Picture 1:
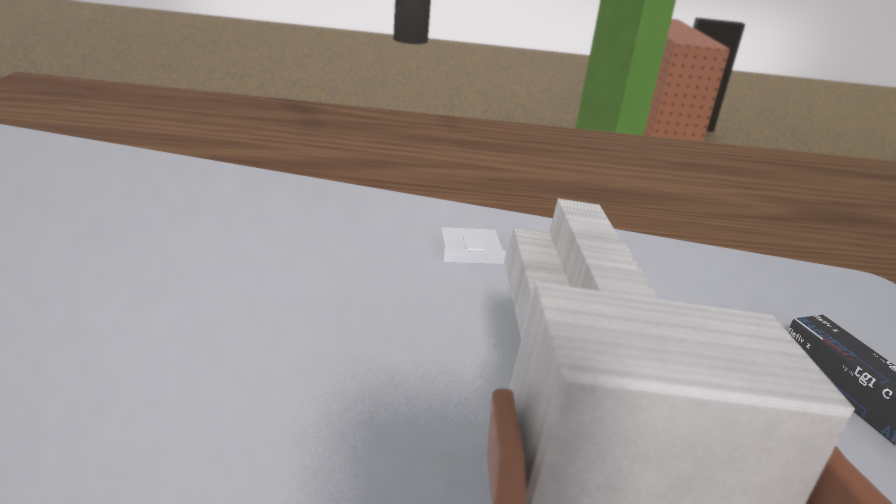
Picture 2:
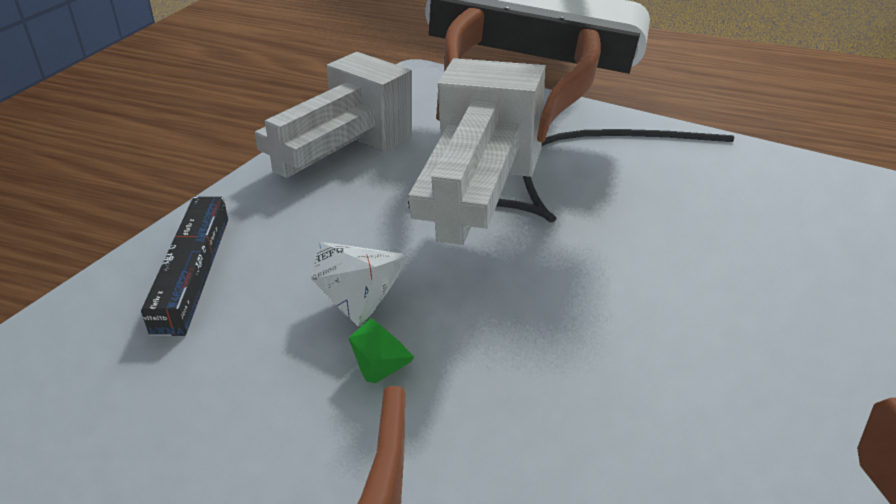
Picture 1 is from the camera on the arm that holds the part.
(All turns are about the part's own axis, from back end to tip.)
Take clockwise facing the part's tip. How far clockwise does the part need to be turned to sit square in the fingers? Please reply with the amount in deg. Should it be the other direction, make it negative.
7.1

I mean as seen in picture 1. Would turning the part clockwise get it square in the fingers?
no

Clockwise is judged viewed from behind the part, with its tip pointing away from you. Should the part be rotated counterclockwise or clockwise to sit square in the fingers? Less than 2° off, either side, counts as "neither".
counterclockwise
